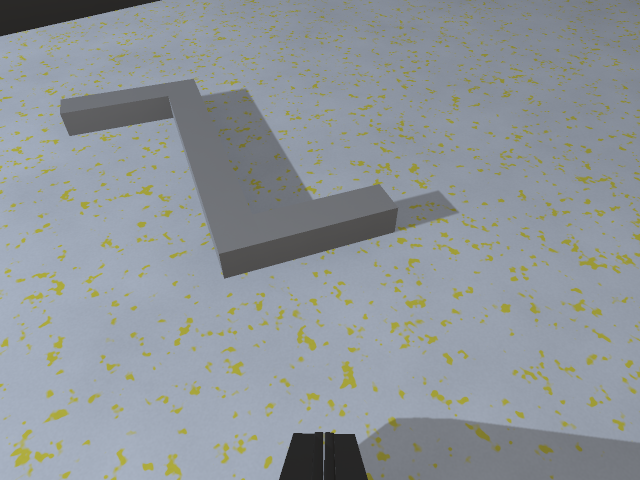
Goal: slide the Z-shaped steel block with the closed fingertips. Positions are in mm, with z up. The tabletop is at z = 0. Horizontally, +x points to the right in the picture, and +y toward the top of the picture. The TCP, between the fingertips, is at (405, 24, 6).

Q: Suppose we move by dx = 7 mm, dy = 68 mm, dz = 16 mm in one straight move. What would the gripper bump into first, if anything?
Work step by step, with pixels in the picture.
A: Path of the gripper's tip: (323, 461) to (344, 223)
Height above the table: 6 mm to 22 mm
Nothing is in the way.
Answer: Nothing
